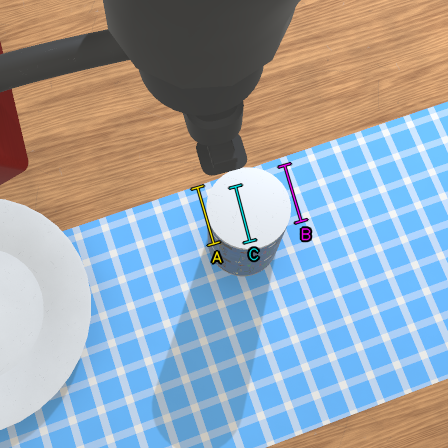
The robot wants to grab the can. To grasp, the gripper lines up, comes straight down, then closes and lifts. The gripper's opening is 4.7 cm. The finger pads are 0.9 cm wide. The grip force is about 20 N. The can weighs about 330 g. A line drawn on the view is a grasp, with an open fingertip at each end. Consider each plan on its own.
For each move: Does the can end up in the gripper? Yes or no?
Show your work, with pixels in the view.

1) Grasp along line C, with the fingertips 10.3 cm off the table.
Open fingertips: [235, 186] and [249, 241]
Way in: a finger hits the can at [256, 235].
Answer: No

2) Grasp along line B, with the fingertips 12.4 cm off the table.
Open fingertips: [284, 165] and [301, 221]
Way in: clear.
Between the pads: nothing. They close 0.2 cm short of it.
Answer: No
